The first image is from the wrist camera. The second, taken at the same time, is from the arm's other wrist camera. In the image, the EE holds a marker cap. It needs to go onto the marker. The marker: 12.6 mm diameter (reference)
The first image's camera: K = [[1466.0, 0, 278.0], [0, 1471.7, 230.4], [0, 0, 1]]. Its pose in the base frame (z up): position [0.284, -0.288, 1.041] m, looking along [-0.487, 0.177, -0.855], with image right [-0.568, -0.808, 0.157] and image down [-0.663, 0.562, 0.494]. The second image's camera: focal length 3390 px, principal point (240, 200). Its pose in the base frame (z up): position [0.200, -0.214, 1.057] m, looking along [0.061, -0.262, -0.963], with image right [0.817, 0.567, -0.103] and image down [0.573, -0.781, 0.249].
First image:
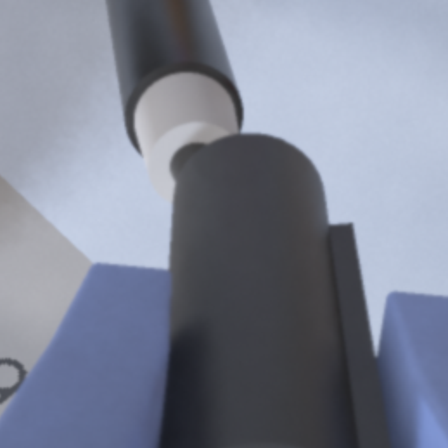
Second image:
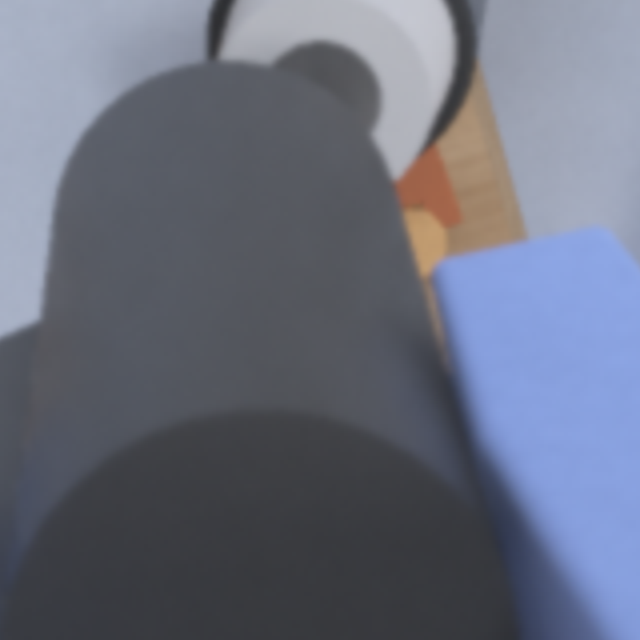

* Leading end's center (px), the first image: (249, 201)
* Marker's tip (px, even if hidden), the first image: (204, 200)
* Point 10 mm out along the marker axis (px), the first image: (214, 245)
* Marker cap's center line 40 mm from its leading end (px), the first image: (257, 413)
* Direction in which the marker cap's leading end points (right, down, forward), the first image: [-0.03, -0.47, 0.88]
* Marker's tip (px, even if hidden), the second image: (307, 138)
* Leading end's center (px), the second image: (226, 229)
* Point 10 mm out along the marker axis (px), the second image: (289, 188)
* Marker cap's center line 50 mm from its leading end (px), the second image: (255, 597)
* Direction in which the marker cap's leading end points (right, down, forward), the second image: [-0.02, -0.24, 0.97]
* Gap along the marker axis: 4.7 mm
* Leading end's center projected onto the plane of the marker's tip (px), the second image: (236, 205)
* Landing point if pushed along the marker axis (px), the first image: (243, 181)

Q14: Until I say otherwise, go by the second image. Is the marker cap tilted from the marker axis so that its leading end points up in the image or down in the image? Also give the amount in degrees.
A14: Down, 1°

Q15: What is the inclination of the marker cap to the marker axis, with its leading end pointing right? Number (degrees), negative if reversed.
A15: -7

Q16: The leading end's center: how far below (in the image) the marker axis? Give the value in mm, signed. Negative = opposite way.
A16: 3.5
